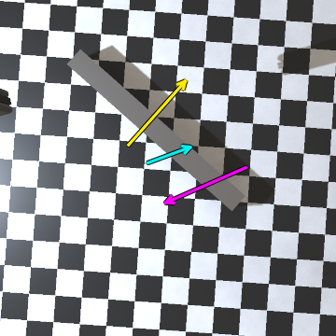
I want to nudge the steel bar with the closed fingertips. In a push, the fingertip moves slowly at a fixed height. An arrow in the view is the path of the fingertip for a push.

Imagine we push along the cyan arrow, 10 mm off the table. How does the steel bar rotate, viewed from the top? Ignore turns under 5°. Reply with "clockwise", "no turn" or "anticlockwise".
anticlockwise
